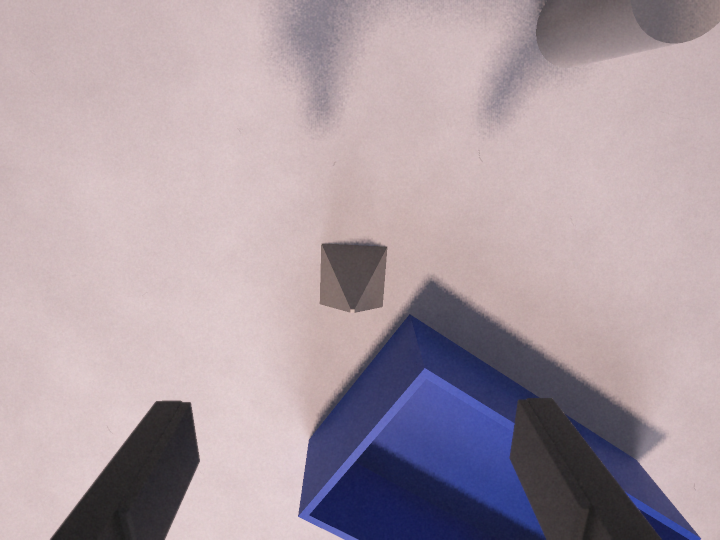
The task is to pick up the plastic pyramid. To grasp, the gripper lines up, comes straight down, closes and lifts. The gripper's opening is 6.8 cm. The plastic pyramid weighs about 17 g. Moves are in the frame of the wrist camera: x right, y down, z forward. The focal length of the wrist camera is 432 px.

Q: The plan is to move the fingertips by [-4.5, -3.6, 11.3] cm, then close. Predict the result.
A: A finger hits the plastic pyramid on the way in.
